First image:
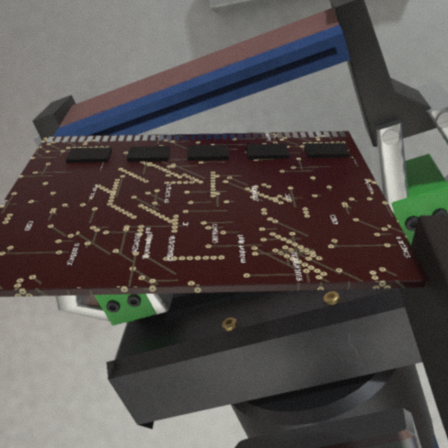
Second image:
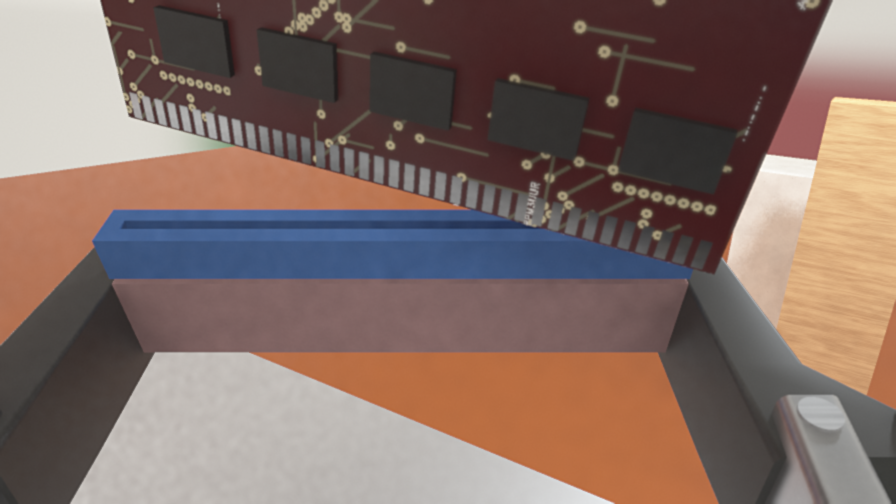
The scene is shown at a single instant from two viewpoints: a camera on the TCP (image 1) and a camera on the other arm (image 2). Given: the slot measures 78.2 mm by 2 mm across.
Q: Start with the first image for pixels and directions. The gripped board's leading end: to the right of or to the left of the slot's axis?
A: right
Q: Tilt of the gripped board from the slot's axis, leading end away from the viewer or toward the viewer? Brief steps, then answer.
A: If it were straight, the gripped board would be seen about 27° from end-on
It's seen about 22° from end-on
Its rear end leans 27 - 22 = 5° toward the viewer, so its leading end points away from the viewer
Final answer: away
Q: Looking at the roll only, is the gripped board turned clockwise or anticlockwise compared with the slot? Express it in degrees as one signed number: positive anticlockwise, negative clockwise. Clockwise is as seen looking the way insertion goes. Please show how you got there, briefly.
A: Across its leading end, its midline runs from (52,139) to (341,133)
Matched to the slot, that would run from (69,184) to (336,84)
So it's rolled about 21° clockwise
Final answer: -21
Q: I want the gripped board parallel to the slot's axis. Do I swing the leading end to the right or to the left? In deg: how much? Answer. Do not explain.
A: right, 2°
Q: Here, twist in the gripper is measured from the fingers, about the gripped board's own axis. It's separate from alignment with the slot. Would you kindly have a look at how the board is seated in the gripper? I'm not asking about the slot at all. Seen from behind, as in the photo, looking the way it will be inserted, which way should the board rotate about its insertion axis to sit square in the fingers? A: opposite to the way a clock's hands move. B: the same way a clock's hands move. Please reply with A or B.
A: B
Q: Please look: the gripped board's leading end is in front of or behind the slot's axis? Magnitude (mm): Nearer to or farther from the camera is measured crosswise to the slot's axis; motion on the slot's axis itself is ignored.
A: behind, 4.7 mm
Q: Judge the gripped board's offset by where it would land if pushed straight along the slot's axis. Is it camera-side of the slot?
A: No.
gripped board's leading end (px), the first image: (197,136)
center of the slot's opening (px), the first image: (193,101)
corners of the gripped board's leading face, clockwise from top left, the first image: (51,136), (341,130), (341,136), (52,142)
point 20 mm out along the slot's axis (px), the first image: (186,135)
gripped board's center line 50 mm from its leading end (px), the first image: (191,241)
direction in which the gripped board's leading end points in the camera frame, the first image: [-0.02, -0.51, 0.86]
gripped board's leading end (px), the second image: (389,184)
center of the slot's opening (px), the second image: (398,224)
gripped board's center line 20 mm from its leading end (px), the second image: (393,20)
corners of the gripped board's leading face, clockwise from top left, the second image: (139,120), (147,116), (698,263), (697,271)
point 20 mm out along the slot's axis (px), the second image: (390,93)
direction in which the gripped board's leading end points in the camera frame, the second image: [-0.08, 0.79, 0.60]
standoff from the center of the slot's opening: 10.4 mm
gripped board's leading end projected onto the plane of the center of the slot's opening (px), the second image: (394,249)
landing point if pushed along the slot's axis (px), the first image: (200,119)
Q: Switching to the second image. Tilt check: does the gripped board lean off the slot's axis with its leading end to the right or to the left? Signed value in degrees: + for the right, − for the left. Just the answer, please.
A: -5
